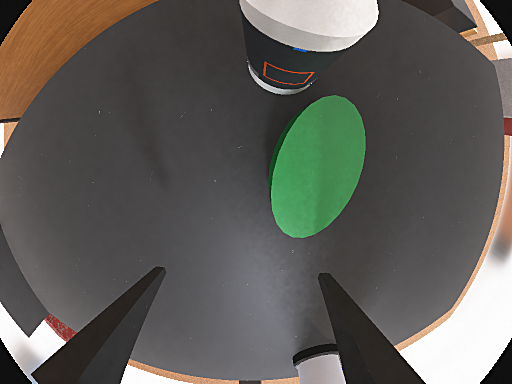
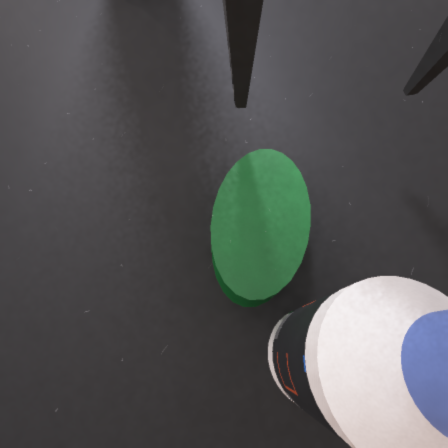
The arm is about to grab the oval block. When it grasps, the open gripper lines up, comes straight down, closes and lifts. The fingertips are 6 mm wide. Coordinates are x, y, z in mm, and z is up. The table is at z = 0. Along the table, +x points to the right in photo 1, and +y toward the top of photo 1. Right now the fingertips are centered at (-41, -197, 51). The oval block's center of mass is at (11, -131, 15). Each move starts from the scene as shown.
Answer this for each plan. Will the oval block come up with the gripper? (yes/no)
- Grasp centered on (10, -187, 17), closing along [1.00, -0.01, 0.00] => no
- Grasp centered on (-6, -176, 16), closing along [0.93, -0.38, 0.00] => no
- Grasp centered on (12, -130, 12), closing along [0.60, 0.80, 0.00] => yes
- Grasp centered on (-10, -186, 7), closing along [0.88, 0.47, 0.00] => no
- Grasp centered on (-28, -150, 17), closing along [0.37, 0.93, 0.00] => no
